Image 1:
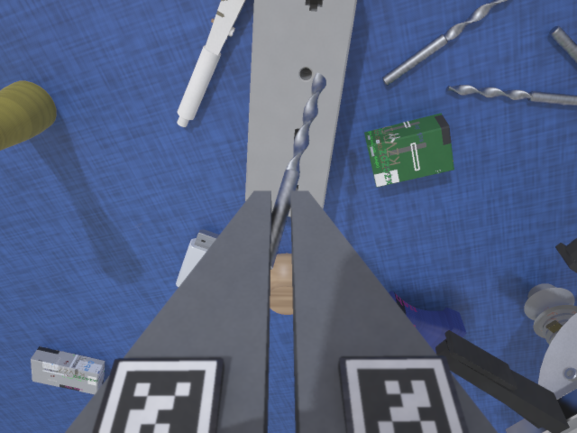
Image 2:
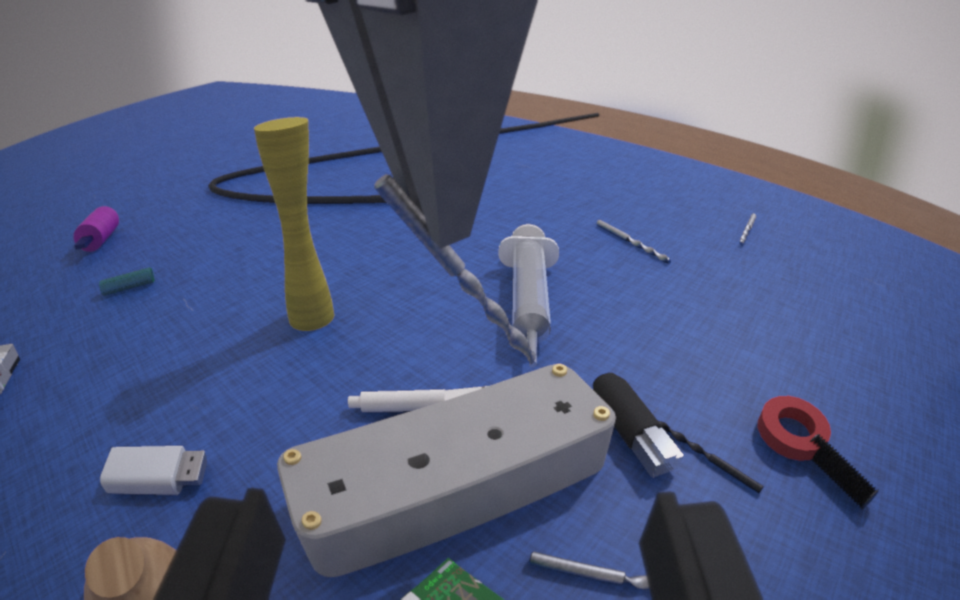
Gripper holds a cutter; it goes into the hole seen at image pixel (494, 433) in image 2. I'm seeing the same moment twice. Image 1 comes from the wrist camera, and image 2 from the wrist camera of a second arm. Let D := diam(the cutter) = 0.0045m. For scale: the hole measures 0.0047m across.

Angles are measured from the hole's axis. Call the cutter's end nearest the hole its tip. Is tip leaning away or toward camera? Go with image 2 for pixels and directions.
away
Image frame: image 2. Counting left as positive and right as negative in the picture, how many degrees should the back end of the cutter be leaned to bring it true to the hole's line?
-33°
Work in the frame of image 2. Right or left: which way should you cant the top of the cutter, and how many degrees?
Right, 33 degrees
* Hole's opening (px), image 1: [305, 74]
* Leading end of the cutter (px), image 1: [321, 77]
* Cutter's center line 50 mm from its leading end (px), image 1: [278, 219]
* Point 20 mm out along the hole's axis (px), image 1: [304, 91]
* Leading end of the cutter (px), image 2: [532, 358]
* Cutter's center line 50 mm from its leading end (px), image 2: [420, 225]
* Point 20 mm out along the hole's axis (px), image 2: [496, 385]
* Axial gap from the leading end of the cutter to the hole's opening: 30.2 mm
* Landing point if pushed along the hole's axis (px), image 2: [525, 434]
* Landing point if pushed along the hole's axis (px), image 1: [321, 53]
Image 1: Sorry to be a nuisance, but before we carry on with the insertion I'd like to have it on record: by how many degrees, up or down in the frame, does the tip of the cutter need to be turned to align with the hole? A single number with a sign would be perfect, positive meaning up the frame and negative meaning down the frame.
-32°
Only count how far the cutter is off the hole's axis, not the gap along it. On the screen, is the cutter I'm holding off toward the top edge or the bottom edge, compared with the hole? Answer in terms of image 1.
top
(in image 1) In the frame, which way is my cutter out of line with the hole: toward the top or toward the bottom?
top
